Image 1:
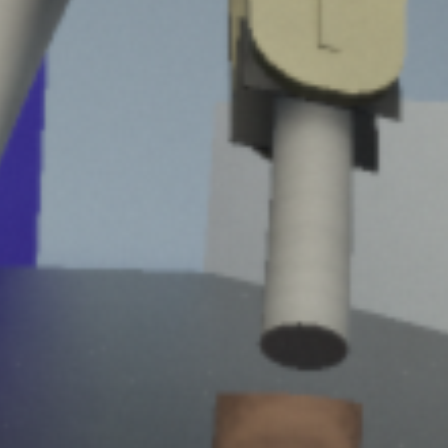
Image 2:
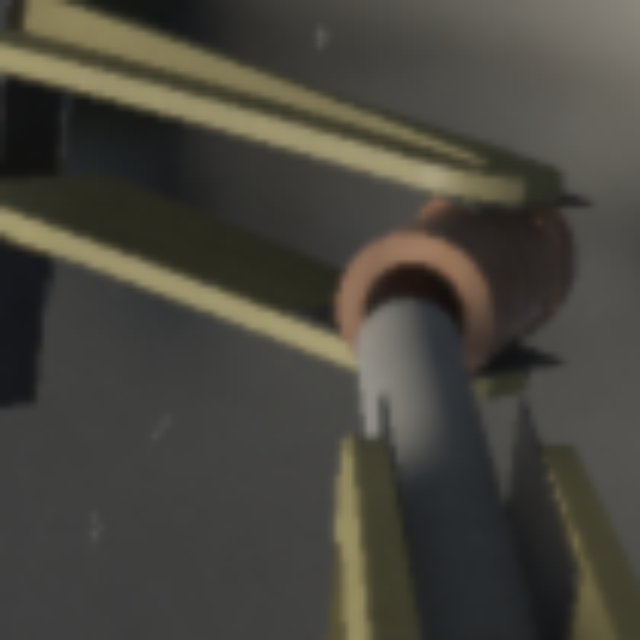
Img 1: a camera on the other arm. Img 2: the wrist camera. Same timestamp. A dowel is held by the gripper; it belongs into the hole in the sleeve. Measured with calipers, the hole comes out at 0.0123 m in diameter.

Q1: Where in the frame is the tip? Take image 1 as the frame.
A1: (303, 347)
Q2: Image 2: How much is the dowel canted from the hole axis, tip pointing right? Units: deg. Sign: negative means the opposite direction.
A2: -23.8
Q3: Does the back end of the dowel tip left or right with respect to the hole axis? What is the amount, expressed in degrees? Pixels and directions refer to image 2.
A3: 23.8° right
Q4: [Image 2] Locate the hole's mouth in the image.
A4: (414, 315)
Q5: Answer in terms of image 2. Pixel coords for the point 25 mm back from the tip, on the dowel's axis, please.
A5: (429, 452)
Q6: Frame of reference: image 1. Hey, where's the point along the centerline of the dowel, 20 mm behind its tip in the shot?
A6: (310, 222)
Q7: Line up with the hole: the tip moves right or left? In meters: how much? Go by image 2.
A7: 0.0018 m left
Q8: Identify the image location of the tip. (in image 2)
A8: (408, 348)
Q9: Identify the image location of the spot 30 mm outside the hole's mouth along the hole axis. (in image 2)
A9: (314, 386)
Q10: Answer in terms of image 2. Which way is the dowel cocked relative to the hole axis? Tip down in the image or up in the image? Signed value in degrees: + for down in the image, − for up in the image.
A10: -5.8
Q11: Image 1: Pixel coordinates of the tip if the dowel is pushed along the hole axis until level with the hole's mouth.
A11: (300, 402)
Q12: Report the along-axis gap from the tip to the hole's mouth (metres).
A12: 0.0069
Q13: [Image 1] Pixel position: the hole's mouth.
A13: (289, 400)
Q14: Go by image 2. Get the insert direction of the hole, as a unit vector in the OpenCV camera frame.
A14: [0.52, -0.33, 0.79]
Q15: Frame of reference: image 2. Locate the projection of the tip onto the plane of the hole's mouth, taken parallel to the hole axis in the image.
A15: (428, 333)
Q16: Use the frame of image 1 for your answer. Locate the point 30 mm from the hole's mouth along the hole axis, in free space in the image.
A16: (299, 164)
